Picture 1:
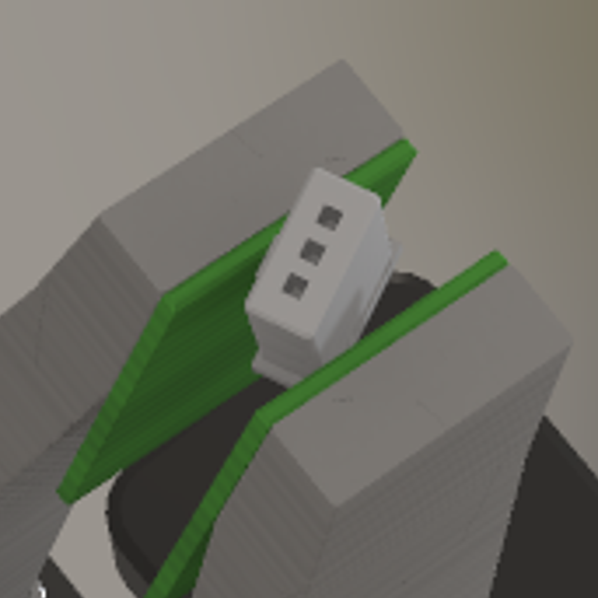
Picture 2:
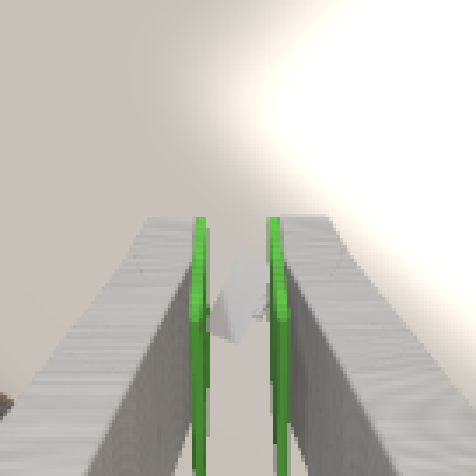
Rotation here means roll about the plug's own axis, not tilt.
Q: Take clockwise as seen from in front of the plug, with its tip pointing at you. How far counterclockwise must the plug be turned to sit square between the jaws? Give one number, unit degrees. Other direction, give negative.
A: -25

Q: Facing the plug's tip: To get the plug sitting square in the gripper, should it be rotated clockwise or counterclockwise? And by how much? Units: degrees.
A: Clockwise, 25 degrees

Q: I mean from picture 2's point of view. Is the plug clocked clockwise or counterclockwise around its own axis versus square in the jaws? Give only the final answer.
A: Clockwise
